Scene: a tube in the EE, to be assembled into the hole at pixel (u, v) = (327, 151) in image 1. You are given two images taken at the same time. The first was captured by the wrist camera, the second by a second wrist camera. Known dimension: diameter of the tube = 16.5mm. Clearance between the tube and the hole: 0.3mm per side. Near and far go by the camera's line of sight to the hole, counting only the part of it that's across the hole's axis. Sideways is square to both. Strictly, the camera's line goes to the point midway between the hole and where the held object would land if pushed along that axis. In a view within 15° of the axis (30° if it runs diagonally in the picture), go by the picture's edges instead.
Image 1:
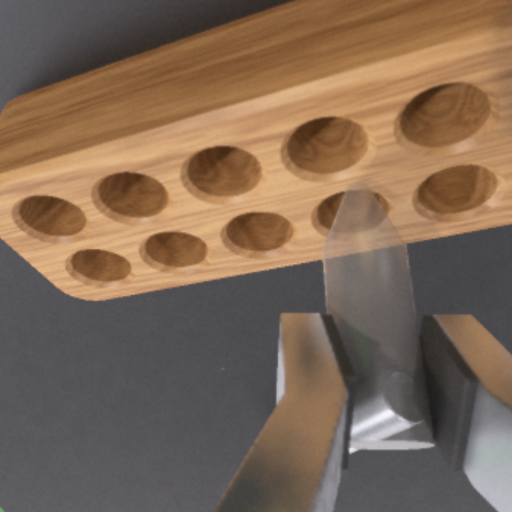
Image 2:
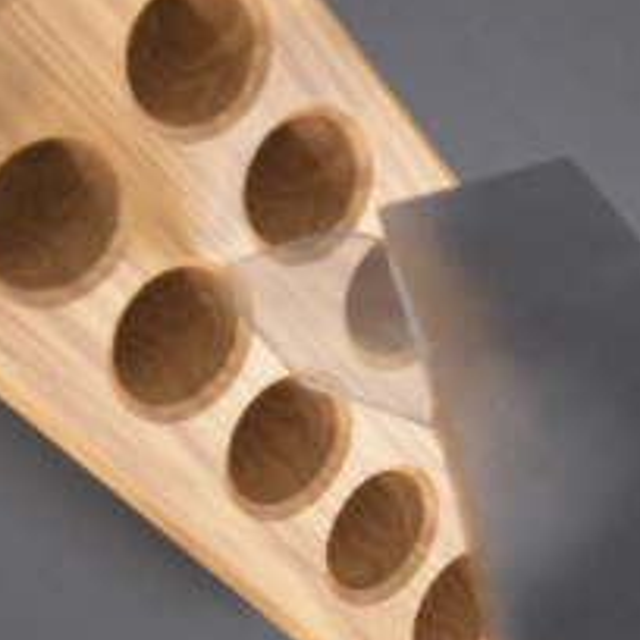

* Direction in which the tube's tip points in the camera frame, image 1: [0.03, -0.89, 0.46]

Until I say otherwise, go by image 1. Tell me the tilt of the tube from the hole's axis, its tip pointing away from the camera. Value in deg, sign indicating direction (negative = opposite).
-12

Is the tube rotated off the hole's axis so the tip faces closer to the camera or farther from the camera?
Closer
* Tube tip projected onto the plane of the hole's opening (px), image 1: (355, 171)
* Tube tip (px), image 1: (357, 186)

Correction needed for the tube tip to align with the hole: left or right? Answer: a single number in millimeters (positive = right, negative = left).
-5.1
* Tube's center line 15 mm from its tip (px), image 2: (332, 308)

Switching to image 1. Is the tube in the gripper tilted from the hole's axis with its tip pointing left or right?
Right

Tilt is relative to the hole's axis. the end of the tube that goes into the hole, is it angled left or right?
right
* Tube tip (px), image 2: (230, 278)
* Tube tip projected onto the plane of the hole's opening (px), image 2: (209, 266)
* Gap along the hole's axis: 4.2 mm
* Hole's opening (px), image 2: (183, 341)

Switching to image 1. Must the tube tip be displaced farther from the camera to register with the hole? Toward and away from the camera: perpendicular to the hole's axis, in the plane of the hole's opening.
No
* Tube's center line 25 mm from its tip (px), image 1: (368, 298)
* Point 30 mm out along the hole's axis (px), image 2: (348, 461)
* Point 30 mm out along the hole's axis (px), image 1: (340, 270)
